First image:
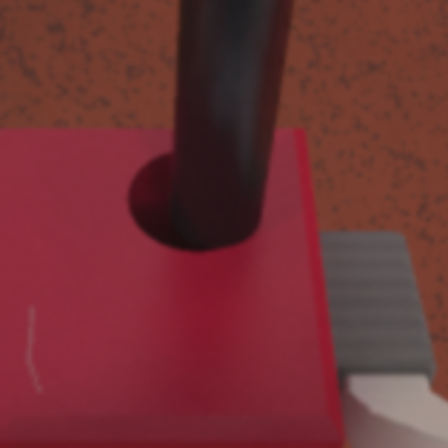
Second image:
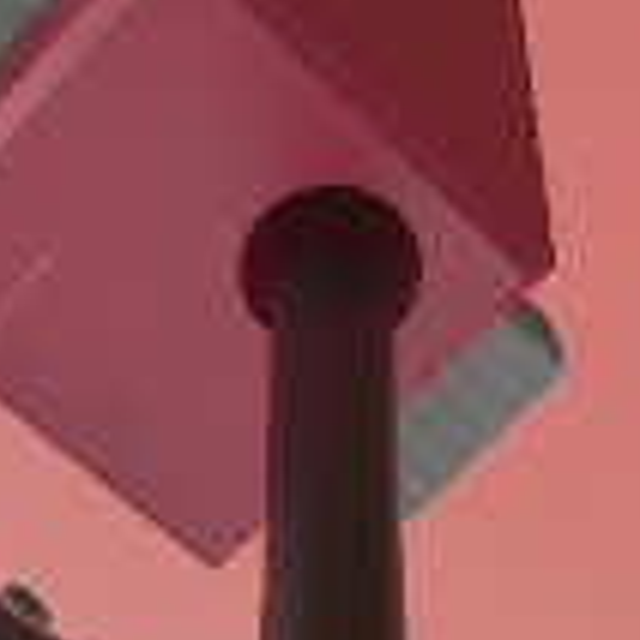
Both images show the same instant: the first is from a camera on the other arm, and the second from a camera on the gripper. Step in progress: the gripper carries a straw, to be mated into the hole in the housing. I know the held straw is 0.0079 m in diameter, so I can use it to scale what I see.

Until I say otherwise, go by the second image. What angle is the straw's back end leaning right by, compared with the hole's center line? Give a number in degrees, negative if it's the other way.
0.0
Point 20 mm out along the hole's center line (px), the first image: (207, 19)
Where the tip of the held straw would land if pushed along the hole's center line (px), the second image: (332, 306)
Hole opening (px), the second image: (330, 272)
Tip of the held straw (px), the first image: (215, 211)
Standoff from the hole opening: 0.1 mm
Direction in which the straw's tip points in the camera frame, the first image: [0.00, 0.59, 0.81]
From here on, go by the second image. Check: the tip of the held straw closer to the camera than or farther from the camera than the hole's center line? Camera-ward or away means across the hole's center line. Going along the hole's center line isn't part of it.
Farther
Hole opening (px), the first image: (194, 198)
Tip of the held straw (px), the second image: (332, 307)
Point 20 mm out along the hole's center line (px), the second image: (330, 444)
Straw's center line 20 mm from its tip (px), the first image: (233, 32)
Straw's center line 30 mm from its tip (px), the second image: (332, 581)
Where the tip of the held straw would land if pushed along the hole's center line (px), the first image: (215, 212)
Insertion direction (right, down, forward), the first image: [0.00, 0.59, 0.81]
